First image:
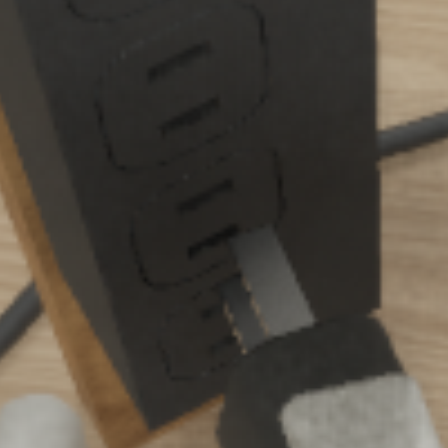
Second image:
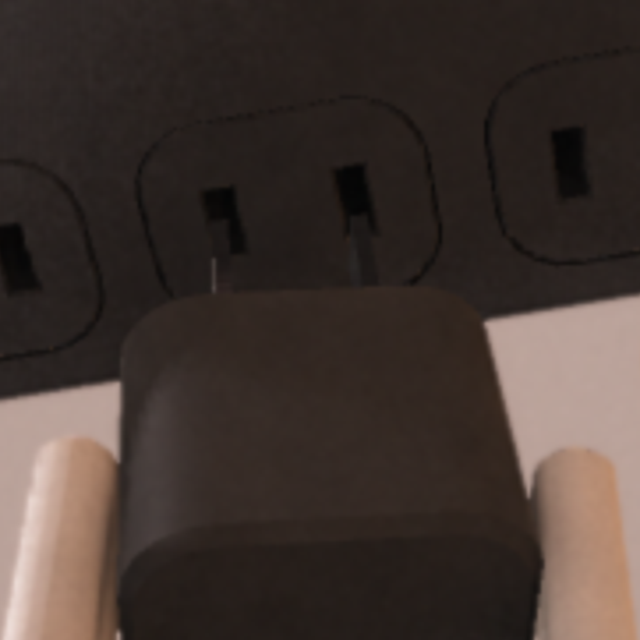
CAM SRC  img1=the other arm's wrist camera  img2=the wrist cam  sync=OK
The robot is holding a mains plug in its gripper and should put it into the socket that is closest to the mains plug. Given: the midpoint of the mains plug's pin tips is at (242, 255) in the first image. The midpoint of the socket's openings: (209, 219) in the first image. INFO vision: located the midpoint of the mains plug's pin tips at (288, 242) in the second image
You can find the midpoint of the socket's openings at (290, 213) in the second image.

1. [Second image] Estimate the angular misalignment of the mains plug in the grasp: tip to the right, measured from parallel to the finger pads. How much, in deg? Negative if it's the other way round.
-6
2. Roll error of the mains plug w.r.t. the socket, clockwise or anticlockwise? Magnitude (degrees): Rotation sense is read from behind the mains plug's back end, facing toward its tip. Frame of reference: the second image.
11° clockwise
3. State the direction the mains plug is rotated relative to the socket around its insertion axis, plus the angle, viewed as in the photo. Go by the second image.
clockwise, 11°
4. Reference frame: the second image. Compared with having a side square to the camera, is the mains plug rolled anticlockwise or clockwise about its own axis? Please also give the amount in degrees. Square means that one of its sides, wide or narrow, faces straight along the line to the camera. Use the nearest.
6° clockwise
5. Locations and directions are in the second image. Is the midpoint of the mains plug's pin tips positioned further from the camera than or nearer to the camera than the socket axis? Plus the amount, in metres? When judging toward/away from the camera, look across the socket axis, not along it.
0.0012 m nearer
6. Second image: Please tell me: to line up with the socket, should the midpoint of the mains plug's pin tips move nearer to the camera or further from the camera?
further
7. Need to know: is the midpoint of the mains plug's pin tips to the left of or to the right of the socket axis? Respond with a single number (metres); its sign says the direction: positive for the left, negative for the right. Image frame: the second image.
0.0002
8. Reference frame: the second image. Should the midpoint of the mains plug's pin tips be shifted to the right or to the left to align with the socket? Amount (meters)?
0.0002 m right
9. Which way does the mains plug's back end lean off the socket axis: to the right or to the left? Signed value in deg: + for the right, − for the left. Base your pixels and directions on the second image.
3
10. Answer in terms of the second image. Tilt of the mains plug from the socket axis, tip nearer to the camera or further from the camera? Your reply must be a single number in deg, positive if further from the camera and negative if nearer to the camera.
-6
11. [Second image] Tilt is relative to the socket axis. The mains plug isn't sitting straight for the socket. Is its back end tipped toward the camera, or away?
Away
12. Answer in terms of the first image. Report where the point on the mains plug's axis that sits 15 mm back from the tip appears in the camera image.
(283, 349)
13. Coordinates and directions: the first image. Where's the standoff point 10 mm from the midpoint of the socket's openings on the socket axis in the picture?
(244, 275)
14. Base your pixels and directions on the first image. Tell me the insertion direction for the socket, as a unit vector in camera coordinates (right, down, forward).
[-0.53, -0.73, 0.44]
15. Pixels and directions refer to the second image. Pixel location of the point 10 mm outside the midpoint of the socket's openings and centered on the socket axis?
(291, 269)
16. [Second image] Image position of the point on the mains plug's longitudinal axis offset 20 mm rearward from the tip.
(305, 391)
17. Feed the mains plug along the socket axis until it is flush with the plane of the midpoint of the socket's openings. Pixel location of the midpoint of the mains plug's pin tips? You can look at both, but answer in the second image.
(288, 202)
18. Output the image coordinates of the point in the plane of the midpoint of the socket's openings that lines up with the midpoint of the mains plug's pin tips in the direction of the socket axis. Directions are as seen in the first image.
(217, 215)
